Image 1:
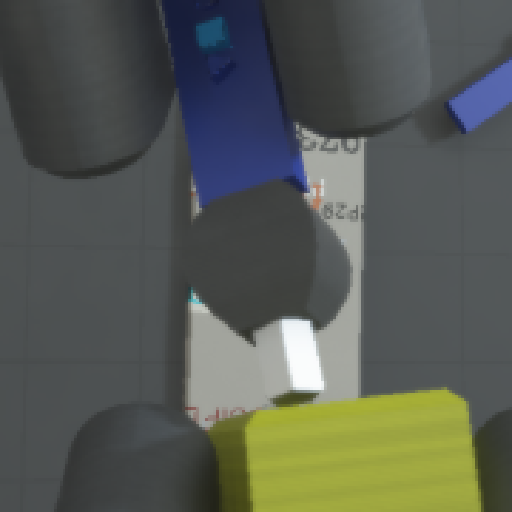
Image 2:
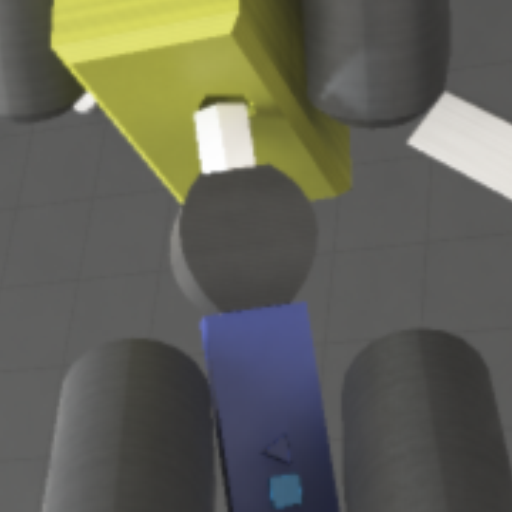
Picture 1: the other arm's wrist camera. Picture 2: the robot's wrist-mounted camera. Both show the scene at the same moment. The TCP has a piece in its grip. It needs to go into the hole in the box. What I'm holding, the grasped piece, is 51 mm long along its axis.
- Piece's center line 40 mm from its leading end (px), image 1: (215, 4)
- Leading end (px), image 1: (295, 397)

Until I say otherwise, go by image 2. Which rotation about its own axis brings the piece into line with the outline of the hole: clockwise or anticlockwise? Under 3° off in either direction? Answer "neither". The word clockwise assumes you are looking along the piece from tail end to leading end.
Anticlockwise
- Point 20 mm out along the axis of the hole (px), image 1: (270, 178)
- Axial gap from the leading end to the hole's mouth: 0.9 mm

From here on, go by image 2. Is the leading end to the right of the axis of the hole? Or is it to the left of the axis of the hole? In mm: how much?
Left, 0.4 mm
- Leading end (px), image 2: (221, 109)
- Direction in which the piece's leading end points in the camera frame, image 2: [-0.16, -0.95, 0.26]
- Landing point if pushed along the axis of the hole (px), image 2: (221, 101)
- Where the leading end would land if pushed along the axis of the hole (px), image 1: (296, 407)
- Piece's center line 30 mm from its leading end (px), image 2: (271, 435)
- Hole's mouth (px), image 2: (225, 109)

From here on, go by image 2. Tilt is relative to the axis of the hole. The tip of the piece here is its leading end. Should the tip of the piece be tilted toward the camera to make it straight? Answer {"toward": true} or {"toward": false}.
{"toward": false}
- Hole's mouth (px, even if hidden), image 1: (295, 408)

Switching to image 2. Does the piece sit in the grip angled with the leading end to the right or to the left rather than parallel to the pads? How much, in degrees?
Left, 7°
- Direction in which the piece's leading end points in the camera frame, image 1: [0.20, 0.87, -0.46]
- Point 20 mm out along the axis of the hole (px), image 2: (226, 306)

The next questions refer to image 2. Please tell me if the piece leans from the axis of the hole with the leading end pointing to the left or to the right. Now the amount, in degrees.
Left, 8°

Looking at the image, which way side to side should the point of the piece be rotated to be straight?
Right
